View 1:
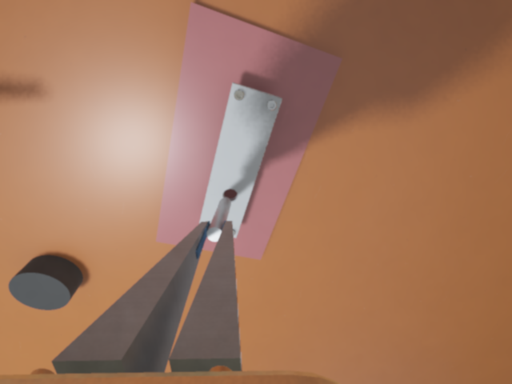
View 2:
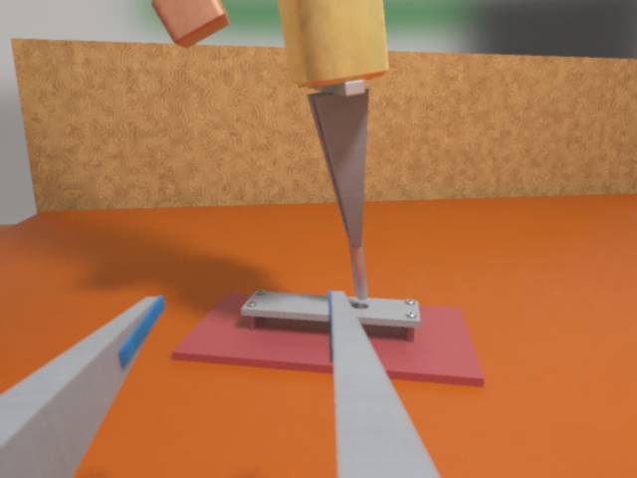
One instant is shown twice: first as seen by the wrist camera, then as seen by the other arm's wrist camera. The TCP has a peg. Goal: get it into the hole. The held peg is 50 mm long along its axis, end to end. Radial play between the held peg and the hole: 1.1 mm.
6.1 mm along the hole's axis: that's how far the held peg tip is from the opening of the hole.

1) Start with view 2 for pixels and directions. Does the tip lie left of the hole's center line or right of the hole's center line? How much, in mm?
1.4 mm right
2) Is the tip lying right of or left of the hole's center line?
right
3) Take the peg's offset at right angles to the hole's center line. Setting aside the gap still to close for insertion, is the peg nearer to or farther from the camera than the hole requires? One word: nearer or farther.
nearer
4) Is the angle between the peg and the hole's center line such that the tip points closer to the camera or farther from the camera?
farther
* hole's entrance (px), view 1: (230, 195)
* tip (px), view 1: (226, 200)
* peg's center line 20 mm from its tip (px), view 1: (222, 211)
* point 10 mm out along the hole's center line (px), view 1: (230, 202)
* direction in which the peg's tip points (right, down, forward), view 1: [0.01, -0.33, 0.94]
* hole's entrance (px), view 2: (360, 305)
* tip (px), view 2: (362, 298)
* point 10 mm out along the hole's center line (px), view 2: (360, 291)
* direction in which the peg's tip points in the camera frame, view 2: [0.14, 0.93, 0.35]
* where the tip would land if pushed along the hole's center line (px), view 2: (362, 307)
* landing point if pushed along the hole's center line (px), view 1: (226, 196)
